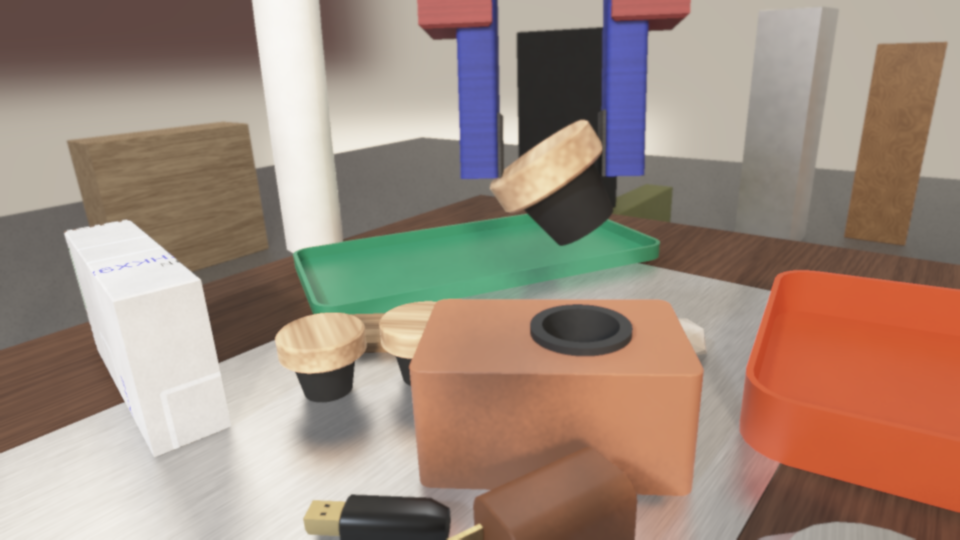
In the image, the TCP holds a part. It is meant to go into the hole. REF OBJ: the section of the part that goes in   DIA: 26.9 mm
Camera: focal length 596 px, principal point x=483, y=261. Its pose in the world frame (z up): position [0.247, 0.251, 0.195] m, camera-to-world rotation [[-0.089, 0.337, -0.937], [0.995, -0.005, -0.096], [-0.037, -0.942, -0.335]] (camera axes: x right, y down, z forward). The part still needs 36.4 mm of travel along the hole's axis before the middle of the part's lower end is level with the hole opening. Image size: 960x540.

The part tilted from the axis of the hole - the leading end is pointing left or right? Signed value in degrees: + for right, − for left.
33.1
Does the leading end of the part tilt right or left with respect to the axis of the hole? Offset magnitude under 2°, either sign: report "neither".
Right
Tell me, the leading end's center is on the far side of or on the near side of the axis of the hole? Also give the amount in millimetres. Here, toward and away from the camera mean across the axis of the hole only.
0.7 mm to the near side
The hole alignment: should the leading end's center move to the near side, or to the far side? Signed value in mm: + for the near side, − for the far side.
-0.7
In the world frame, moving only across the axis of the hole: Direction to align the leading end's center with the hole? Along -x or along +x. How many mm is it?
0.8 mm -x
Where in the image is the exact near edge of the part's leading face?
x=585, y=236
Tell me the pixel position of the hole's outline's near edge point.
x=580, y=342
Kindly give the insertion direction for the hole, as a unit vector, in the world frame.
[0.00, 0.00, -1.00]
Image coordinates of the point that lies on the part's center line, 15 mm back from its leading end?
x=560, y=189
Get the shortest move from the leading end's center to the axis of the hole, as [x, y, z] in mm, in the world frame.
[-0.8, -0.8, 0.0]
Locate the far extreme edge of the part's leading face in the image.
x=585, y=217
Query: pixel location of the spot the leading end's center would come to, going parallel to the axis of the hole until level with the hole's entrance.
x=583, y=325
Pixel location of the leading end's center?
x=585, y=226
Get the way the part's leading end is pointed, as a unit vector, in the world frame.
[0.03, 0.54, -0.84]
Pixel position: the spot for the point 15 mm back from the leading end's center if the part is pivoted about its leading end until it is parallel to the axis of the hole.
x=586, y=182
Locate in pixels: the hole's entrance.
x=580, y=324
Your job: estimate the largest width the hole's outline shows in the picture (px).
78
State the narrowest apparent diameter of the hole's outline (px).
33
